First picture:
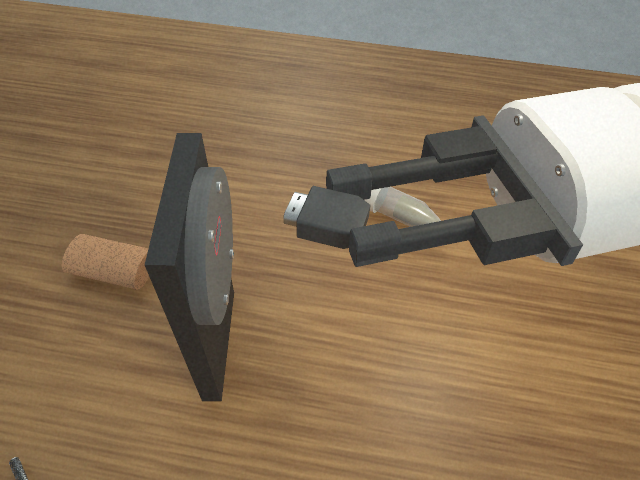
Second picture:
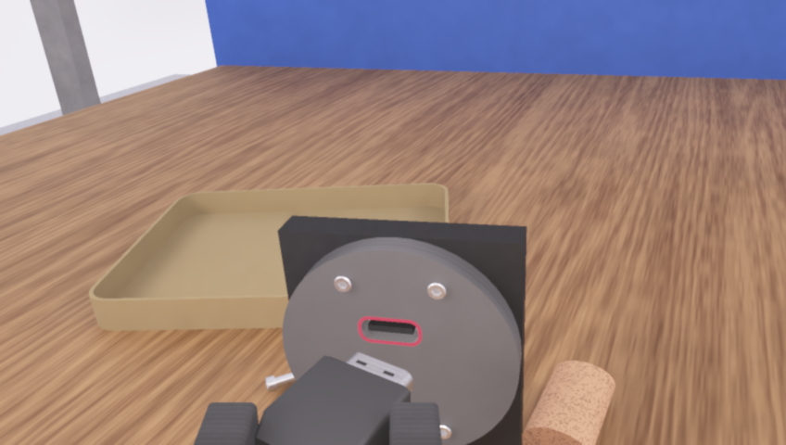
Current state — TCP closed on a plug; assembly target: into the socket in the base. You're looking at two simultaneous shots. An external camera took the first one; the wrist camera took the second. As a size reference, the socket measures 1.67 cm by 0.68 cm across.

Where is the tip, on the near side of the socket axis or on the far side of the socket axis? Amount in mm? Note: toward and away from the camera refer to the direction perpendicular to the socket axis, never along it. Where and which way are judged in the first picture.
near side, 3 mm
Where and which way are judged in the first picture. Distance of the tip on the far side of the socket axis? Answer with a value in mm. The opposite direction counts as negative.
-3
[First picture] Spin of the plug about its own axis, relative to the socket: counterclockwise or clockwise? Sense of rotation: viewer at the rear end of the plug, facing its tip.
clockwise
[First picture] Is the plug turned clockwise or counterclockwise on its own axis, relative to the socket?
clockwise
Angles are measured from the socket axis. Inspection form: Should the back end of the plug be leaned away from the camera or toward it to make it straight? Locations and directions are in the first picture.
The back end should be leaned 11° away from the camera.
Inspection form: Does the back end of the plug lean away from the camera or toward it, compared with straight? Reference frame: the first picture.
The back end leans 11° toward the camera.
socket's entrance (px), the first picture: [217, 235]
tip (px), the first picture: [289, 207]
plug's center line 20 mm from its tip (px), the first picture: [334, 218]
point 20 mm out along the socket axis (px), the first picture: [263, 235]
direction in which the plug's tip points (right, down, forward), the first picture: [-0.96, -0.23, 0.16]
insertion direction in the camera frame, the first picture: [-1.00, -0.01, -0.01]
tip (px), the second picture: [382, 371]
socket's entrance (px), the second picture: [389, 331]
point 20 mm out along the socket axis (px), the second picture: [369, 375]
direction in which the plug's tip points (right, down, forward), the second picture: [0.52, -0.39, 0.76]
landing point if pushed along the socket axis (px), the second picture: [412, 301]
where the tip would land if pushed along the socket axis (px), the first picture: [216, 206]
